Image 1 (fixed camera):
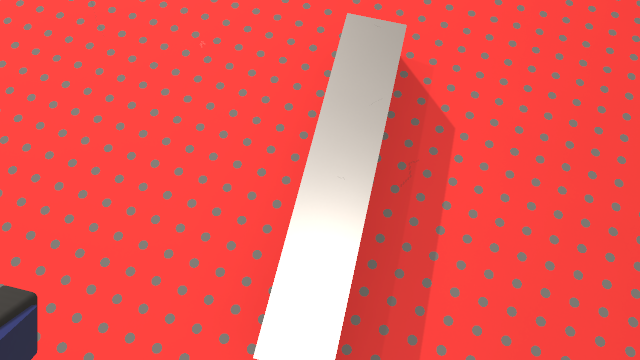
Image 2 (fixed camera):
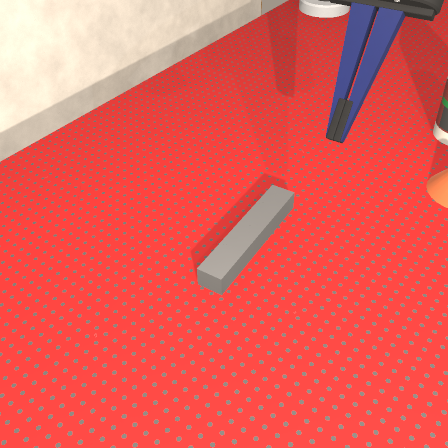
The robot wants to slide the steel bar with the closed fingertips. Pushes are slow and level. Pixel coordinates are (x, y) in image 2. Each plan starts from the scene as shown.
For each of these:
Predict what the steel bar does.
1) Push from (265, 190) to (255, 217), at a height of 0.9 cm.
It slides, and turns clockwise by about 10° (seen from above).
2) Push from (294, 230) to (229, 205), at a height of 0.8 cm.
It slides, and turns counterclockwise by about 45° (seen from above).
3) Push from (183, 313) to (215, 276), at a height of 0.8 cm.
It slides along with almost no turn.
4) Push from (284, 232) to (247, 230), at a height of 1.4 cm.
It slides, and turns counterclockwise by about 15° (seen from above).
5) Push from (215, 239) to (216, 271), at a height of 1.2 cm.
It slides, and turns counterclockwise by about 15° (seen from above).
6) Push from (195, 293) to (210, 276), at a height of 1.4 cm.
It slides along with almost no turn.
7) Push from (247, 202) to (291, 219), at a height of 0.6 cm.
It slides, and turns clockwise by about 30° (seen from above).
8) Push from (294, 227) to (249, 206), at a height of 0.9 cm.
It slides, and turns counterclockwise by about 30° (seen from above).
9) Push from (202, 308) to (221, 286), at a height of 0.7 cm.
It slides along with almost no turn.
